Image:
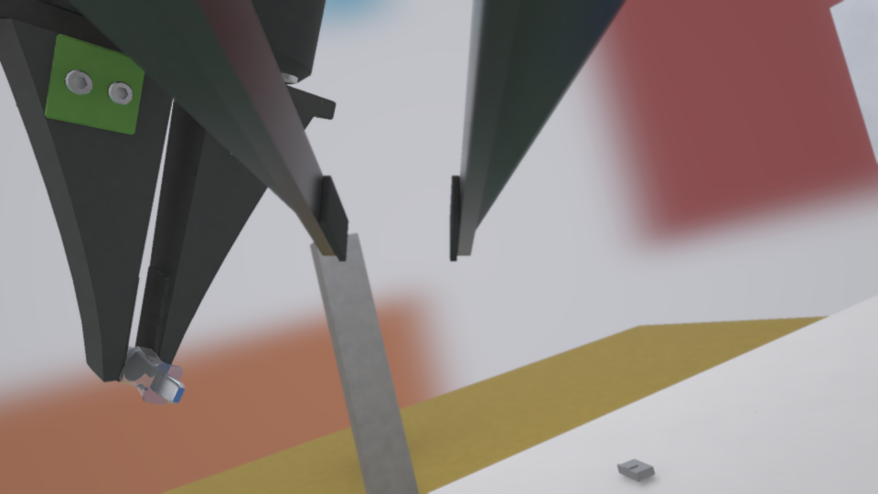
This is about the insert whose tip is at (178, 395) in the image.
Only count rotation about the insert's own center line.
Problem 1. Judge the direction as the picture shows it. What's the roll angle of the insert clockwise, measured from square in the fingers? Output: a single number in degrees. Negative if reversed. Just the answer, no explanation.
18

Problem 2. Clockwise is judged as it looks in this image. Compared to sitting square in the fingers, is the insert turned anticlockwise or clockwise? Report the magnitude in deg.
Clockwise, 18 degrees

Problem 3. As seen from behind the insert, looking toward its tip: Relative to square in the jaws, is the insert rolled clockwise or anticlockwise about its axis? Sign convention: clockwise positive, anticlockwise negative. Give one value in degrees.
-18

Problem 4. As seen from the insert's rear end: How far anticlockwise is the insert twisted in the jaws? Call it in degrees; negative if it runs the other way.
18
